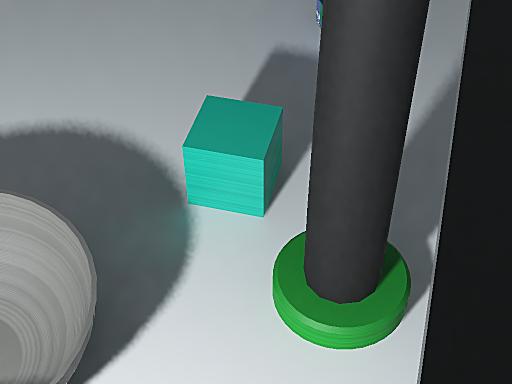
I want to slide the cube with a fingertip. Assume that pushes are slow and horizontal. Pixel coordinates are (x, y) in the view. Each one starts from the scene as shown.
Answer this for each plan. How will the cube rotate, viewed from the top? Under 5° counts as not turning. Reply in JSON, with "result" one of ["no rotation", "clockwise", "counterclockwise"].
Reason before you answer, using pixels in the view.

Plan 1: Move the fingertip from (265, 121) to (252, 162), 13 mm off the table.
Center of mass: (235, 155)
Looking along the push, its line passes 10 mm left of the center of mass.
Pushing on the left turns it clockwise.
Answer: {"result": "clockwise"}

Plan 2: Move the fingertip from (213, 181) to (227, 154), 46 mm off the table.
Center of mass: (235, 155)
Looking along the push, its line passes 1 mm right of the center of mass.
That leaves almost no lever to turn it.
Answer: {"result": "no rotation"}
